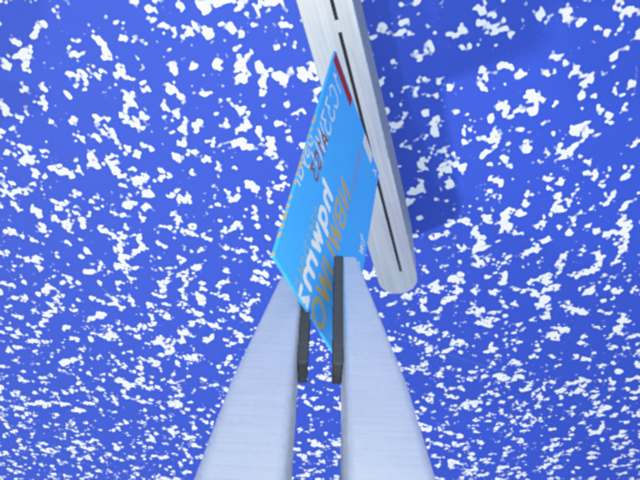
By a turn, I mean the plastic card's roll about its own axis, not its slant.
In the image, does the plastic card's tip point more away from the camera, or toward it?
away
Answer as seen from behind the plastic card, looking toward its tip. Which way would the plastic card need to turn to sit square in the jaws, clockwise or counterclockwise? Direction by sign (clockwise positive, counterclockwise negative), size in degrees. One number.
21
